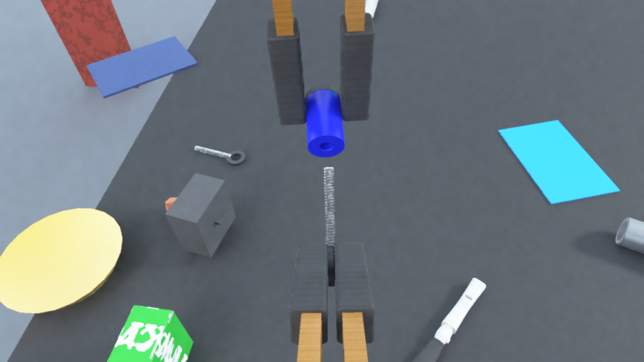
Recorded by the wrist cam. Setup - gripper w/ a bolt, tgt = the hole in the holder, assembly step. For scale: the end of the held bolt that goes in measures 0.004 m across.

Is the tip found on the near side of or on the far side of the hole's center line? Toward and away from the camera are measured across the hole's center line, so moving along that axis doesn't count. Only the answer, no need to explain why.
Far side

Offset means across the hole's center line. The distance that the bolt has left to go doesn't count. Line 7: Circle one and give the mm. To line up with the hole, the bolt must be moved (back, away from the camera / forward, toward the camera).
Forward, toward the camera, 1 mm

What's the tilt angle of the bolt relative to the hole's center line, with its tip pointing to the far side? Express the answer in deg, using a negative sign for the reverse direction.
-23

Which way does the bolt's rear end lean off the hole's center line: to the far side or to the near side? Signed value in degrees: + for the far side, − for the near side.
23

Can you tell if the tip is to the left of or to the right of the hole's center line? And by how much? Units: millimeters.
0 mm

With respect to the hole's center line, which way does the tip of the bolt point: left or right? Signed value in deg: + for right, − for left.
3
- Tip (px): (328, 168)
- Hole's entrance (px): (326, 146)
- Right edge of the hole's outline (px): (332, 146)
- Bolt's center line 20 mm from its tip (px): (330, 222)
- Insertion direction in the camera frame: [-0.05, -0.85, 0.52]
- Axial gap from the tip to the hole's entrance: 9 mm
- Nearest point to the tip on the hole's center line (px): (327, 166)
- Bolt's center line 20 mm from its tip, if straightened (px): (332, 216)
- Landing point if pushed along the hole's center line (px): (327, 148)
